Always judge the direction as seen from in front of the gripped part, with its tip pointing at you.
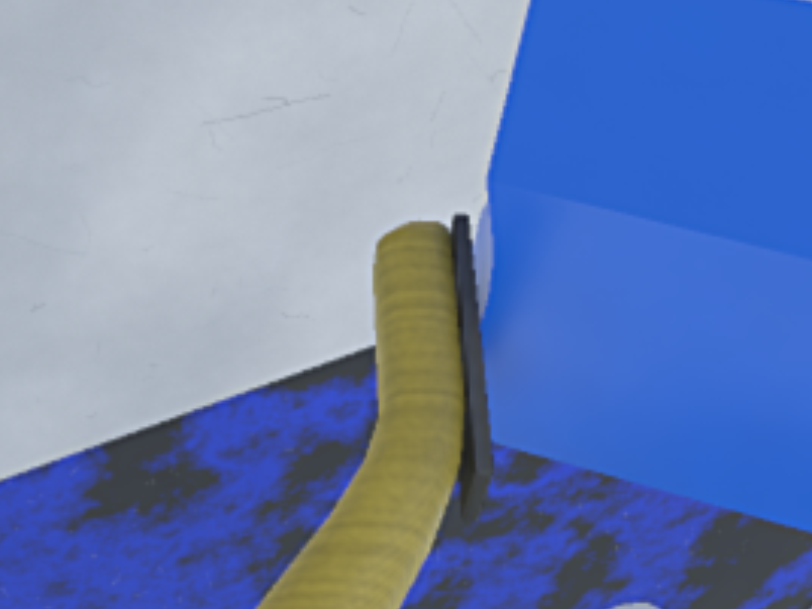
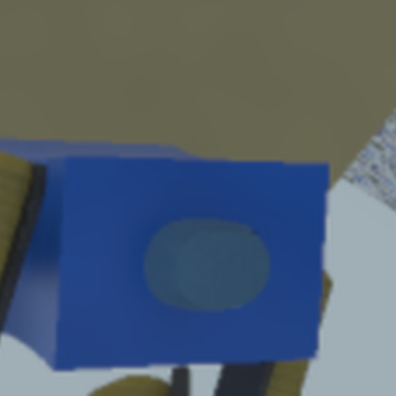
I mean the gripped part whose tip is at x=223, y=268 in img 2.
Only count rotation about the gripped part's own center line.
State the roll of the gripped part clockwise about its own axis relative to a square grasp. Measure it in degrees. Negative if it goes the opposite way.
-16
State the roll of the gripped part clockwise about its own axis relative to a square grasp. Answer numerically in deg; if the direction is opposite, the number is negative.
-16
